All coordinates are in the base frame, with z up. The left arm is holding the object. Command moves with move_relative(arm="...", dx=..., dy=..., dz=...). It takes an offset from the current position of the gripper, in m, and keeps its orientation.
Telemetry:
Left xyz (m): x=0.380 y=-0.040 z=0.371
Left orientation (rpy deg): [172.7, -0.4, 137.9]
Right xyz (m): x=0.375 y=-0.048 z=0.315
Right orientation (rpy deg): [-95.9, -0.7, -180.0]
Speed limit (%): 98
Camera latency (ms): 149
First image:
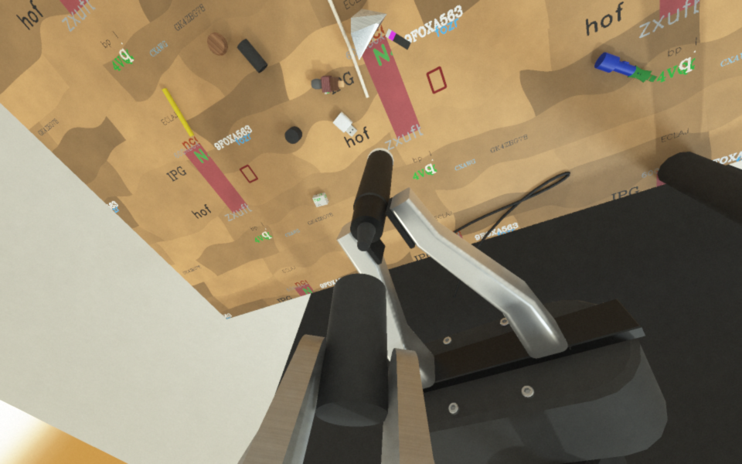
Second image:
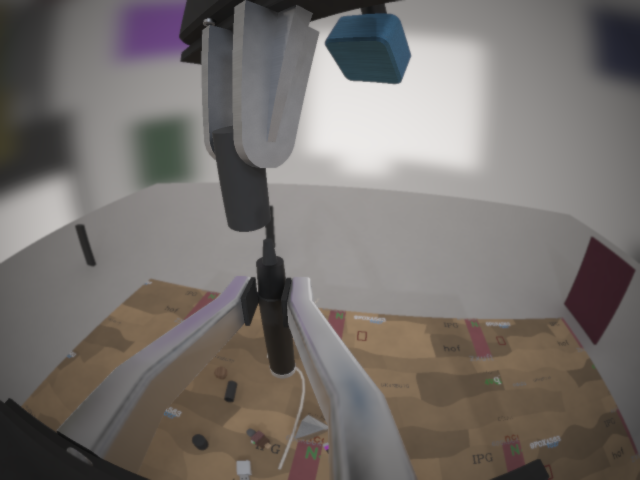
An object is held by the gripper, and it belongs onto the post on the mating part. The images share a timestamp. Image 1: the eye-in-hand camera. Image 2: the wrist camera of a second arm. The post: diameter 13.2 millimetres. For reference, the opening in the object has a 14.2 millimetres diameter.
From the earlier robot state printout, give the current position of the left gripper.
x=0.380 y=-0.040 z=0.371
